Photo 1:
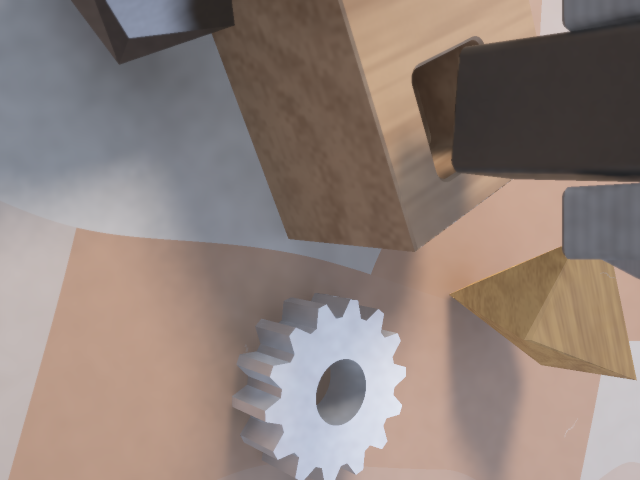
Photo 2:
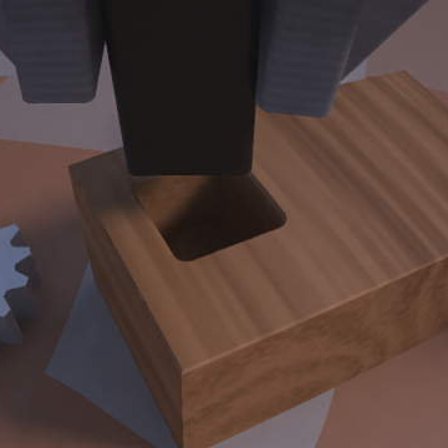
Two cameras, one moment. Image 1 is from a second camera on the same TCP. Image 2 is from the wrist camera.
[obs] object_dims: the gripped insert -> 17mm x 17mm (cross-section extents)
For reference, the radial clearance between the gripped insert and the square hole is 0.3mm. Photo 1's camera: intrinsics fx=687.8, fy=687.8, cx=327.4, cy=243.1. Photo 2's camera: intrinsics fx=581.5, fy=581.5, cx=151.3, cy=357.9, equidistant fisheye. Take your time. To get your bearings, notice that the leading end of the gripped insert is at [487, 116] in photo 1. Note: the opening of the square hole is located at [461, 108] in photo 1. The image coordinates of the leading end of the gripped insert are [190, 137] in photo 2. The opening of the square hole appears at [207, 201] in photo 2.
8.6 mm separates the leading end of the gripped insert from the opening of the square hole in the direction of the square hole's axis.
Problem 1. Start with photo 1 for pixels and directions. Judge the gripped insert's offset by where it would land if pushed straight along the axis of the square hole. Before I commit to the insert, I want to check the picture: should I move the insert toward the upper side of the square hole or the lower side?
Move it toward the upper side in the picture.
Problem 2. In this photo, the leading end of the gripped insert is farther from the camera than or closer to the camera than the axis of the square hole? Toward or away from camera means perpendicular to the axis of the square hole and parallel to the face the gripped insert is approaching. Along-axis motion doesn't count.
Closer
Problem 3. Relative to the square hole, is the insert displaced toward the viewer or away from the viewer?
Toward the viewer
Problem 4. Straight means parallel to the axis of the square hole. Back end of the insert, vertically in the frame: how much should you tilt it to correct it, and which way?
2°, up
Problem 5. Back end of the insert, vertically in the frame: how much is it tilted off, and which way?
2°, down
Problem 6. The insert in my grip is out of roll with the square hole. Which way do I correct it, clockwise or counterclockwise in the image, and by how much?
Counterclockwise, by 28°.
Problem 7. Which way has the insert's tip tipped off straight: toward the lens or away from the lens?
Toward the lens, by 2°.
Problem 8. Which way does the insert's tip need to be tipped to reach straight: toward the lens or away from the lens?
Away from the lens, by 2°.
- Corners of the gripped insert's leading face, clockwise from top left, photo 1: [459, 51], [521, 71], [513, 174], [450, 166]
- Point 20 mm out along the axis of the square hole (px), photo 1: [578, 96]
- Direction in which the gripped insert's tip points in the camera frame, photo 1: [-0.67, -0.09, 0.73]
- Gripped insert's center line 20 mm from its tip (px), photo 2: [183, 20]
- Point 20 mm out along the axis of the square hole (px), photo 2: [208, 92]
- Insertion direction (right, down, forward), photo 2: [0.06, 0.48, 0.87]
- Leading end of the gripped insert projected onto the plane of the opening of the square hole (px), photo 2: [190, 180]
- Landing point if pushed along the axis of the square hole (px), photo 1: [441, 120]
